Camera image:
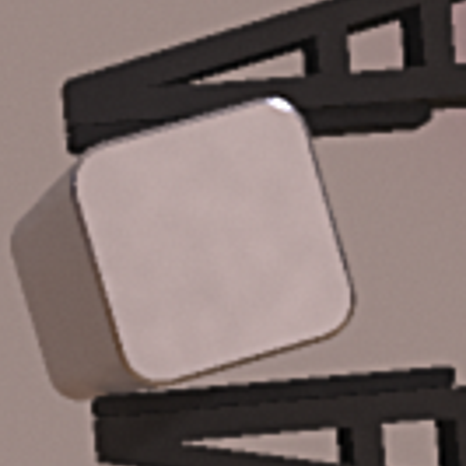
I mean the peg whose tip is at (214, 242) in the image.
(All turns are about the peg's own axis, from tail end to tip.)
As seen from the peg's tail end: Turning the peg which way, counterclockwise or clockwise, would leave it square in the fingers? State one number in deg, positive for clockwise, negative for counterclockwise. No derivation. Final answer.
-11.4

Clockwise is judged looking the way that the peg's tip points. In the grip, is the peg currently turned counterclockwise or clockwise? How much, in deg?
Clockwise, 11.4°

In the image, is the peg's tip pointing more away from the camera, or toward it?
Toward

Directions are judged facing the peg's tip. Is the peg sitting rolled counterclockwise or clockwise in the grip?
Counterclockwise
